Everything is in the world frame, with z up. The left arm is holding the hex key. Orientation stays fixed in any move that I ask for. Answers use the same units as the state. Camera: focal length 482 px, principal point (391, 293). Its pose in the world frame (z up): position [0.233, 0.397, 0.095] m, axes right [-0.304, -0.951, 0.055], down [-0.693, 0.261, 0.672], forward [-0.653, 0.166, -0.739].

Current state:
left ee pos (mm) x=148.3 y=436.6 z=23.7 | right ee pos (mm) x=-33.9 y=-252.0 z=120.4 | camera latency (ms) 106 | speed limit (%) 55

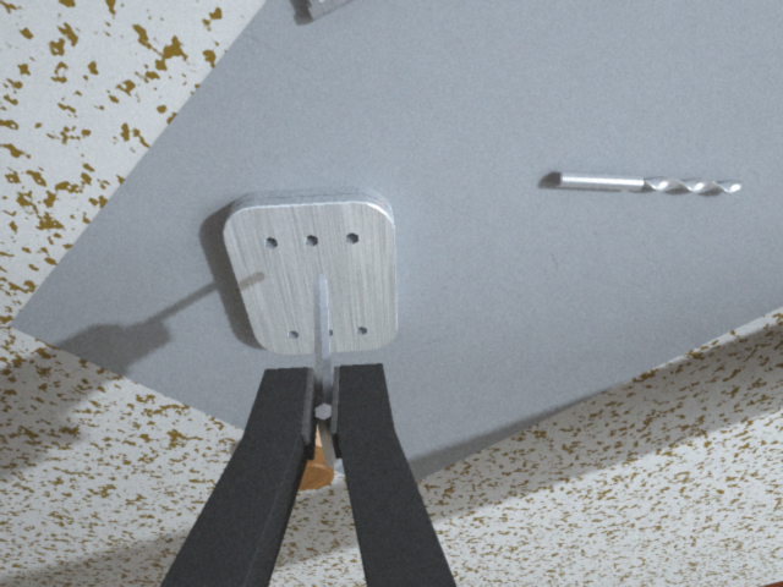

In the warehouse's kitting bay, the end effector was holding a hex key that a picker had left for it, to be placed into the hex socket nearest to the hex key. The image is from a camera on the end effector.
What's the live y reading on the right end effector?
-252.0

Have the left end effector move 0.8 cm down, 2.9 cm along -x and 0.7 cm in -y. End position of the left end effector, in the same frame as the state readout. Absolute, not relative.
x=119.3 y=429.6 z=15.7

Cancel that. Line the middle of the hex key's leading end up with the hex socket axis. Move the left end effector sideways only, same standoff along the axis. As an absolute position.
x=149.6 y=440.2 z=23.7
